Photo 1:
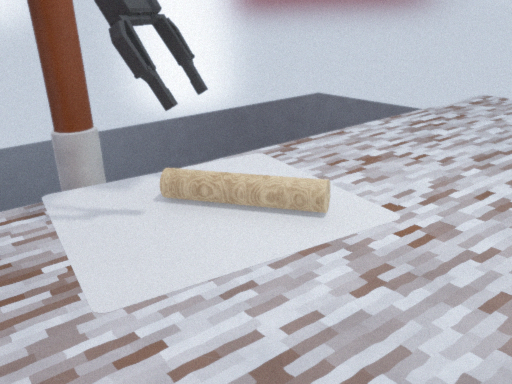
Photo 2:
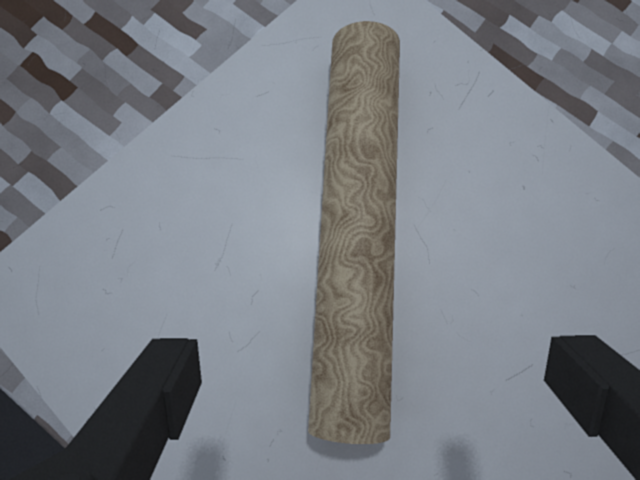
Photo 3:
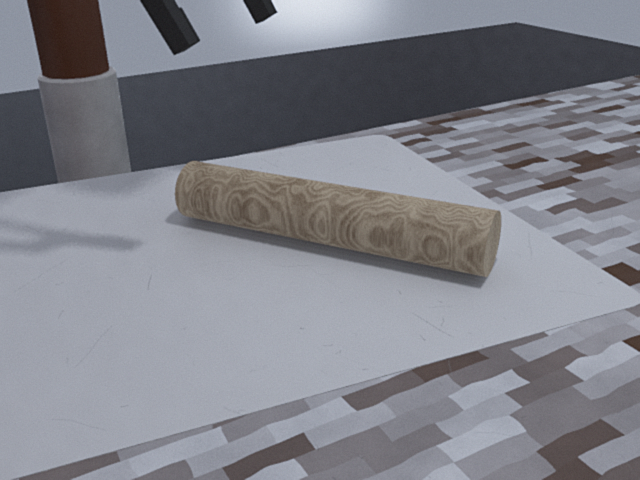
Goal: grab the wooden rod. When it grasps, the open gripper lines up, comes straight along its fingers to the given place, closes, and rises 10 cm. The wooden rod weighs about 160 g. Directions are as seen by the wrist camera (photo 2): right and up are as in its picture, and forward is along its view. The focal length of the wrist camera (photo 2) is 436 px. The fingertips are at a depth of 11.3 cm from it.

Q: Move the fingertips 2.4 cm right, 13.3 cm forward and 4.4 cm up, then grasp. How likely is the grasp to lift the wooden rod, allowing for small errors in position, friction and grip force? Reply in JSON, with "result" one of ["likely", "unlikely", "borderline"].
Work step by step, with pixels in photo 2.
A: Open fingertips: (307, 216) and (466, 215)
Their height above the table: 1.0 cm
Way in: clear.
The fingers overlap it by 3.8 cm from their tips.
Width at the pads: 4.0 cm
Once gripped, the pads press on it head-on.
Weight: about 160 g
Center of mass: (358, 220)
The pads can hold that.
Answer: {"result": "likely"}
